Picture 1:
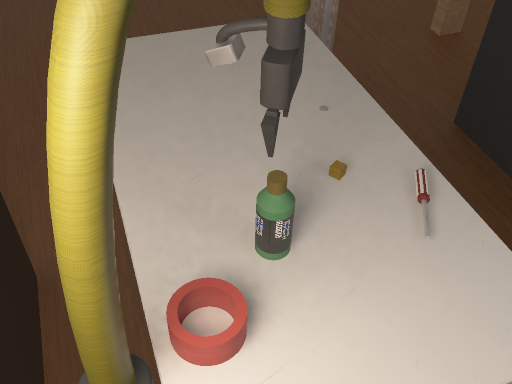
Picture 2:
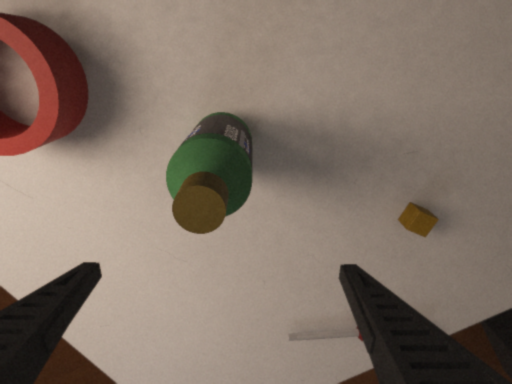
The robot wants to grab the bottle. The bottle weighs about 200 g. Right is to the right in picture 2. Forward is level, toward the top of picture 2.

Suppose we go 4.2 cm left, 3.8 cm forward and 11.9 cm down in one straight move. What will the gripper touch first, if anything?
Nothing
